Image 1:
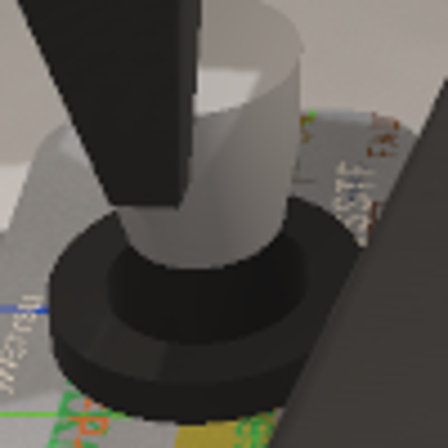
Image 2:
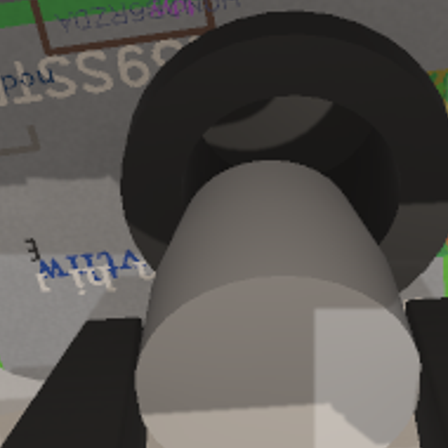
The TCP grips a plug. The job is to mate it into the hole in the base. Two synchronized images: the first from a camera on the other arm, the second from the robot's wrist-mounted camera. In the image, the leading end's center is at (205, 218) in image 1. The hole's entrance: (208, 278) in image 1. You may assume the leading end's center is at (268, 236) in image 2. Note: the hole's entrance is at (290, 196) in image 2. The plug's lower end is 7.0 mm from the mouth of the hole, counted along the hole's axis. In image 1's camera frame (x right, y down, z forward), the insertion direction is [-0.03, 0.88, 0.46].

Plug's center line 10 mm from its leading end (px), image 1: (199, 152)
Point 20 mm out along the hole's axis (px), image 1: (199, 143)
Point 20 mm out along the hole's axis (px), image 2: (295, 302)
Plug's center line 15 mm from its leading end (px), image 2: (274, 323)
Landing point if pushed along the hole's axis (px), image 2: (268, 202)
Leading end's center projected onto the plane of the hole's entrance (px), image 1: (208, 264)
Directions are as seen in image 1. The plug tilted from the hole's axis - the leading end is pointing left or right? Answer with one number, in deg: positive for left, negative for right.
-1.4
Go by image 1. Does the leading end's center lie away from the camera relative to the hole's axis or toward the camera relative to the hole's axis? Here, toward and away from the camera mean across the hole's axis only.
Away
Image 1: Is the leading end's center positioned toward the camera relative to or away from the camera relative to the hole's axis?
Away
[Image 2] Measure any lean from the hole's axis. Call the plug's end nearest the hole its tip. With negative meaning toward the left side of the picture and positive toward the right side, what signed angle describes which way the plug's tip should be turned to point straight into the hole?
+1.5°
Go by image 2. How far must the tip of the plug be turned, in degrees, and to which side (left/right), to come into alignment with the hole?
1.5 degrees, right
